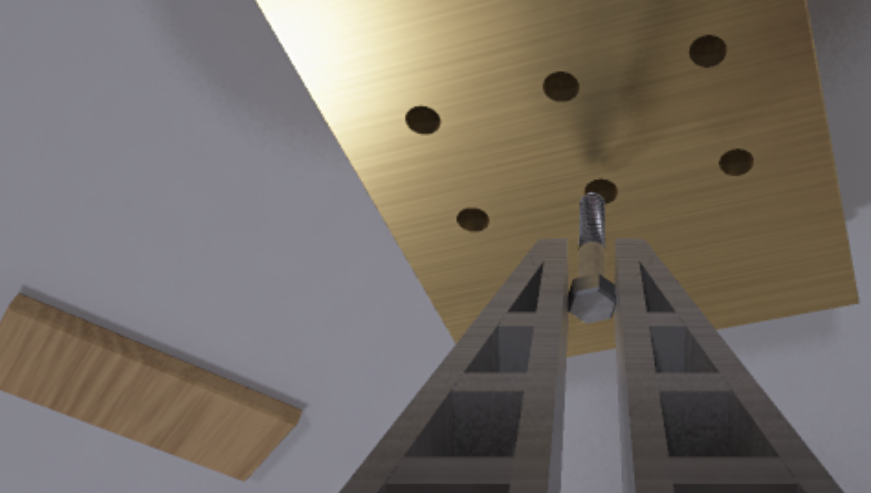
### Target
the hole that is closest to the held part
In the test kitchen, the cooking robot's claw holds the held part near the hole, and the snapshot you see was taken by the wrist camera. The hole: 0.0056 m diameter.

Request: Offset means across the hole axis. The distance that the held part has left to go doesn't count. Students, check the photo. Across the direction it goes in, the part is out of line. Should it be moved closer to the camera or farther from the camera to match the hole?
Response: Farther
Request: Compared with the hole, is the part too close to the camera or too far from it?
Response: Too close
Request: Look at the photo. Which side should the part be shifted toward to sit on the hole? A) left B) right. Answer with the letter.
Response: B
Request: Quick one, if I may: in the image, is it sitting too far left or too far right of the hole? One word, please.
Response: left
